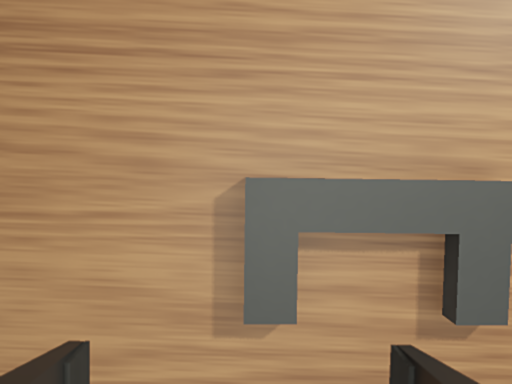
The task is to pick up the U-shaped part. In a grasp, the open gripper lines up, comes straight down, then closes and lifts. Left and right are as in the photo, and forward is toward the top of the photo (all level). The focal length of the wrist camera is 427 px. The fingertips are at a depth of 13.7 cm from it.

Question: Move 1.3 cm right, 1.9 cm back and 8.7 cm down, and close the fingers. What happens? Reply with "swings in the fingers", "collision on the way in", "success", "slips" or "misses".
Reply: success

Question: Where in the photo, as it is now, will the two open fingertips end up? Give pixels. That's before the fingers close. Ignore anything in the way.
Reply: (176, 323) and (358, 325)

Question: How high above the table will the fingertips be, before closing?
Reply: 1.2 cm
